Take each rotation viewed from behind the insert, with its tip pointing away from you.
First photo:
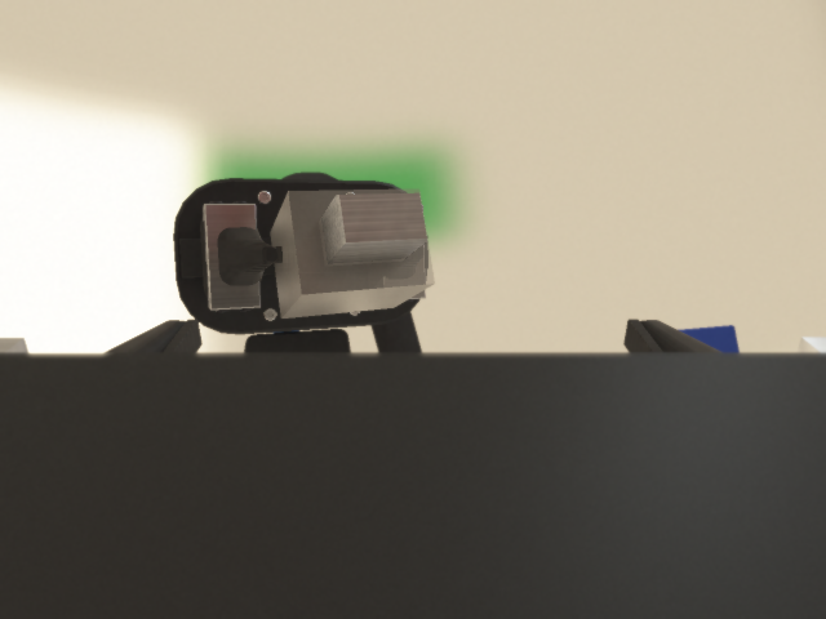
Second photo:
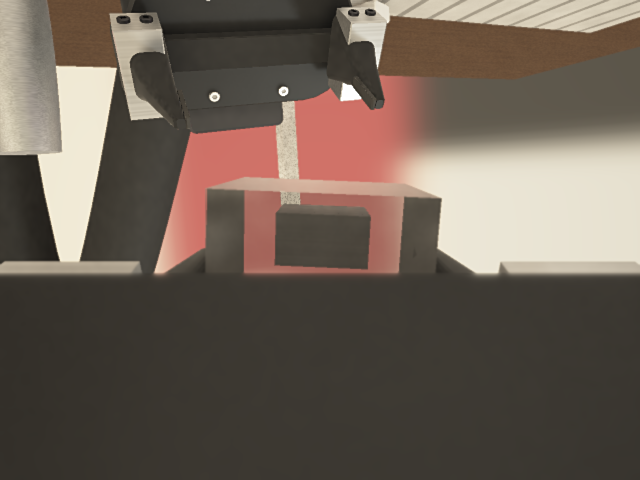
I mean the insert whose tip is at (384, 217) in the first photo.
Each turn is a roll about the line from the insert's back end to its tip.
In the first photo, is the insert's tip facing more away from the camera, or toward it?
Toward
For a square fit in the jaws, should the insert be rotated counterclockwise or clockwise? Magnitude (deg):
Counterclockwise, 2°
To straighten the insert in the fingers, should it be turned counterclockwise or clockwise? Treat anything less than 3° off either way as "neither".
neither
